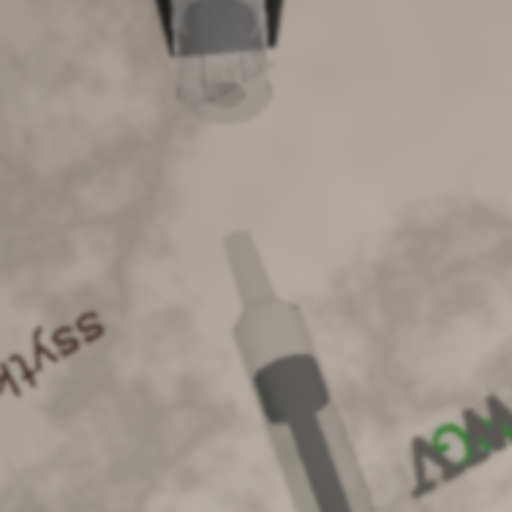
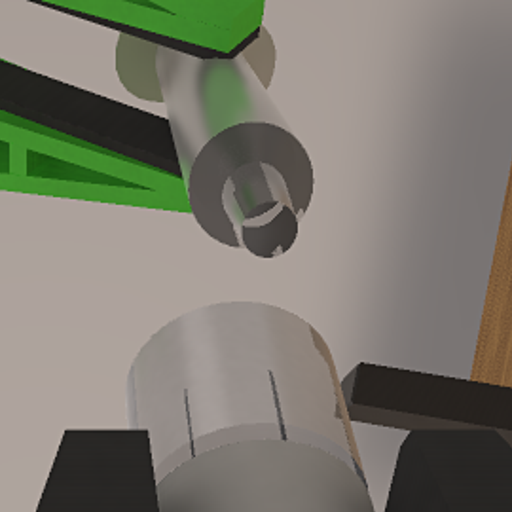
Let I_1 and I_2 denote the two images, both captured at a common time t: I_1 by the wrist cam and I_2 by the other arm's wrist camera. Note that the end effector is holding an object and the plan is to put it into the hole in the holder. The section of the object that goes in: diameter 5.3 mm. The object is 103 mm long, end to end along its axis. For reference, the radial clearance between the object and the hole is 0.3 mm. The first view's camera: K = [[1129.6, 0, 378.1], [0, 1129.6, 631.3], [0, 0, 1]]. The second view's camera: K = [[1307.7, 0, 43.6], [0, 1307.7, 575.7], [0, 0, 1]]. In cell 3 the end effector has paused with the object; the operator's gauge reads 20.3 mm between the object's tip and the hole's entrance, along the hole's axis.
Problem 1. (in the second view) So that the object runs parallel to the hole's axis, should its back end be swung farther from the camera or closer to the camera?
Closer
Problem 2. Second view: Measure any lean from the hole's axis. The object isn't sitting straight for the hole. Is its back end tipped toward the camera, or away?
Away
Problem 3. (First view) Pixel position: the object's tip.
[236, 239]
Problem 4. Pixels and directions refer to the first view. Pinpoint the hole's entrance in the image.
[224, 94]
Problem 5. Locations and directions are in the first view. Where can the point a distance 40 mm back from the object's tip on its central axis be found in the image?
[326, 486]
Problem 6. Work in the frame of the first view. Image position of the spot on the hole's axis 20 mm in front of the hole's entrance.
[232, 218]
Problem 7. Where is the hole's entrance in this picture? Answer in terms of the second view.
[229, 391]
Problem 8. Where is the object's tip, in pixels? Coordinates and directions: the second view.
[269, 230]
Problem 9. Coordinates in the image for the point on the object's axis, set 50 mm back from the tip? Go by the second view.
[217, 109]
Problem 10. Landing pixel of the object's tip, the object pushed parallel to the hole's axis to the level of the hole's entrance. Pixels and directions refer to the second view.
[308, 389]
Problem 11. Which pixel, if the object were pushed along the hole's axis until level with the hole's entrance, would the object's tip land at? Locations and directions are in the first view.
[228, 116]
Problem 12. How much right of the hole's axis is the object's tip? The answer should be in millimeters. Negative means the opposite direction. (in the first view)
0
